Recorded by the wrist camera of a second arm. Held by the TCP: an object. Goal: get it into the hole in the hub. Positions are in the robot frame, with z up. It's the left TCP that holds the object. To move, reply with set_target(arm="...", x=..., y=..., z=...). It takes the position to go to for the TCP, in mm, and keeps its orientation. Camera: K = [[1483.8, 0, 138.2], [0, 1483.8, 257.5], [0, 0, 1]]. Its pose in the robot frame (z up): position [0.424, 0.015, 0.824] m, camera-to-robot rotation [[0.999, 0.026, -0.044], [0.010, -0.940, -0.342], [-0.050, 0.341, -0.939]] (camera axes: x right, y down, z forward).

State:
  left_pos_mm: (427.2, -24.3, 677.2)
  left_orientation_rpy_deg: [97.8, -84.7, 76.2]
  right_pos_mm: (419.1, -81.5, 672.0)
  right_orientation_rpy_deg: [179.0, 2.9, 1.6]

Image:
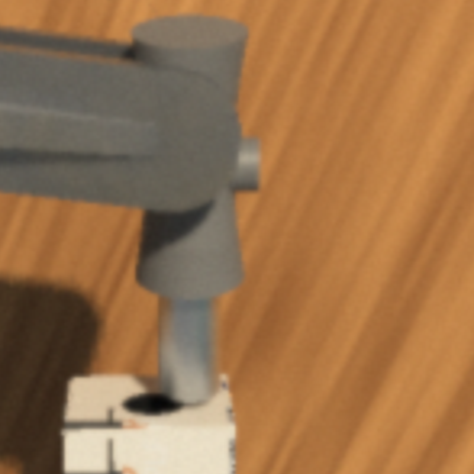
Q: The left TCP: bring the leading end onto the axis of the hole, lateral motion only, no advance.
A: set_target(arm="left", x=423.2, y=-24.4, z=677.5)
